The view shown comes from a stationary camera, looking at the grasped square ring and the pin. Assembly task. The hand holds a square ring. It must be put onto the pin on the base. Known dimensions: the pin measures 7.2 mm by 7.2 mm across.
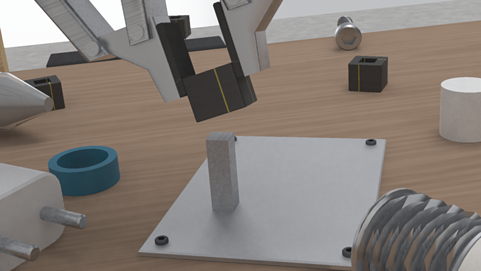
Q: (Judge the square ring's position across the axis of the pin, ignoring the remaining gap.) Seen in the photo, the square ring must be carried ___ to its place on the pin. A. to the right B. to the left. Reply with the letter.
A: B
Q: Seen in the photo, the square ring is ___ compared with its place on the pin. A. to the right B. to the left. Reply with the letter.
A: A
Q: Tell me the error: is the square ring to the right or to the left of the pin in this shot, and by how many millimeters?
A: To the right, 3.1 millimeters
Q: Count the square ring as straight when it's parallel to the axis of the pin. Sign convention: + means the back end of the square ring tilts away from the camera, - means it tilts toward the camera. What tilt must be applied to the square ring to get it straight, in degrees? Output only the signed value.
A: -15.9
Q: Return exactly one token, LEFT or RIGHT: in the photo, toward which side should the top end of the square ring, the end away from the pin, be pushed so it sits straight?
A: RIGHT
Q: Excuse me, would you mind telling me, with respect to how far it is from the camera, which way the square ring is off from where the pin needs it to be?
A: Too near the camera
